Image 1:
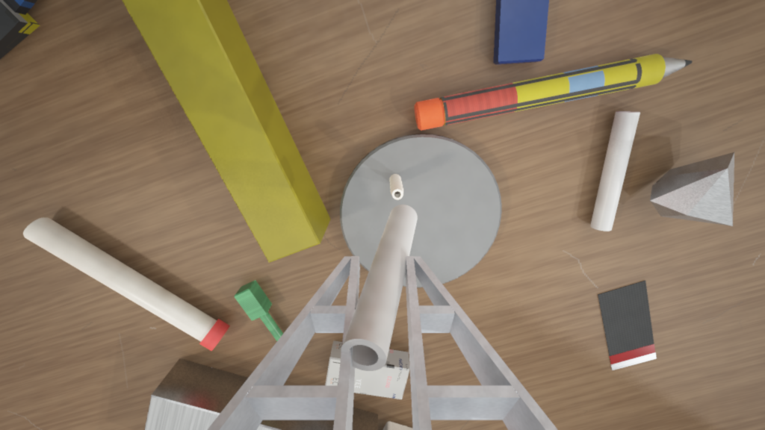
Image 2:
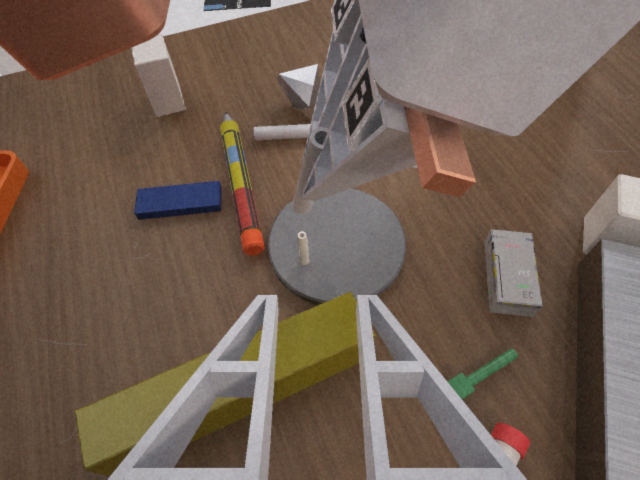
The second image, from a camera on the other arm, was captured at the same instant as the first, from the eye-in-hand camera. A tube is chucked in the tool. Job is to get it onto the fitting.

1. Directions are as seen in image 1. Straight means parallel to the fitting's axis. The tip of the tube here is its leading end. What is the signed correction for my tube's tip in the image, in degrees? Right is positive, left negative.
-13°

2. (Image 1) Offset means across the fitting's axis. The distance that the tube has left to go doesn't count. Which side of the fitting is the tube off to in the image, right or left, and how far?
Right, 1 mm

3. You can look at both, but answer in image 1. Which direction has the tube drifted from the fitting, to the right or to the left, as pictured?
It has drifted to the right.

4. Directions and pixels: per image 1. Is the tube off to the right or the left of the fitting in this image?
The right

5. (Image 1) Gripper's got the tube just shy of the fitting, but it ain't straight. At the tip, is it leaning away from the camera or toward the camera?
Toward

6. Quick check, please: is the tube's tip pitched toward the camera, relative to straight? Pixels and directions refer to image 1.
Yes

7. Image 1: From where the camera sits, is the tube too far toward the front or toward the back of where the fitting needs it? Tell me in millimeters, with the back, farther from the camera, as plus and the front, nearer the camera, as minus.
+1 mm

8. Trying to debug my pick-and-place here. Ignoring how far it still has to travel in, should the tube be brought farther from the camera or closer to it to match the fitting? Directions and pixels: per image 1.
Closer
